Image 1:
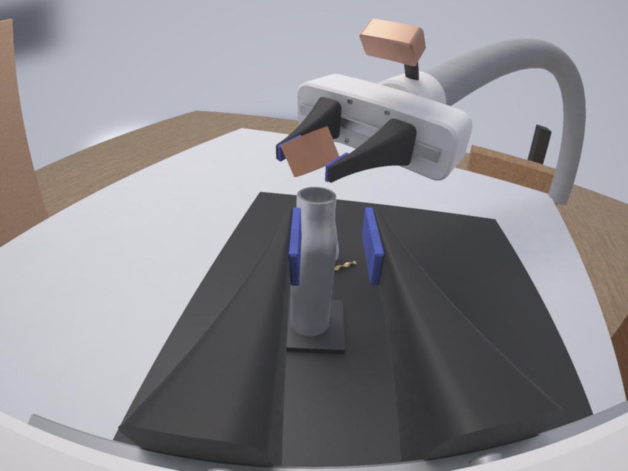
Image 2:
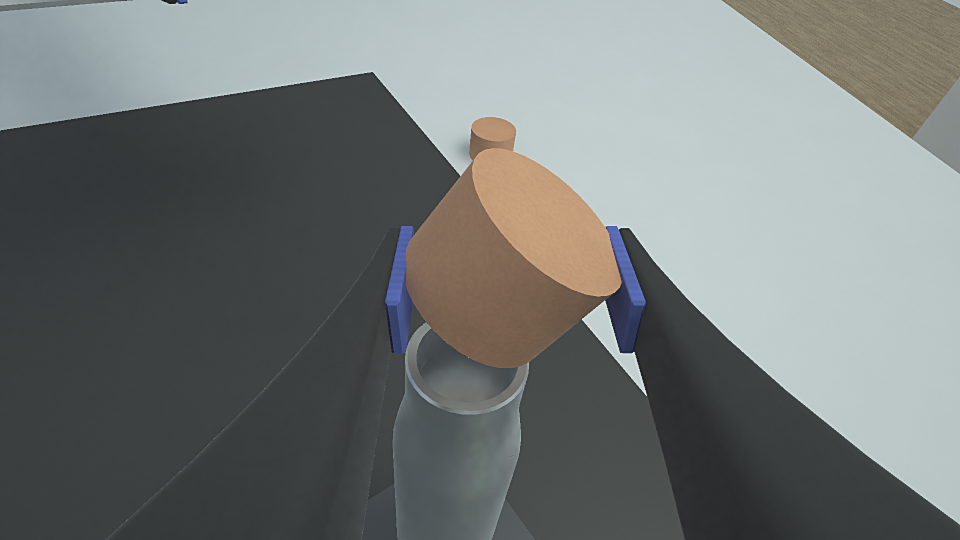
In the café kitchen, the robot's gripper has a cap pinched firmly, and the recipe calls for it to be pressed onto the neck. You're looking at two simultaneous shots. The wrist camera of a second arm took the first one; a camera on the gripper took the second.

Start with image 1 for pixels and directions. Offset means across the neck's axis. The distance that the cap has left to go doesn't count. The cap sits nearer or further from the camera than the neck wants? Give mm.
Nearer, 1 mm.
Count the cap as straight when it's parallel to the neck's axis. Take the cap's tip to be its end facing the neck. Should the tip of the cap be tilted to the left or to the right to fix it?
The tip should be tilted to the left.
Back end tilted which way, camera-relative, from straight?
Away from the camera.
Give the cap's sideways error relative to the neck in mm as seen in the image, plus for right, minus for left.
-1 mm
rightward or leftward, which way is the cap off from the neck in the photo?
leftward
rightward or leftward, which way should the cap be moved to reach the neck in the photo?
rightward
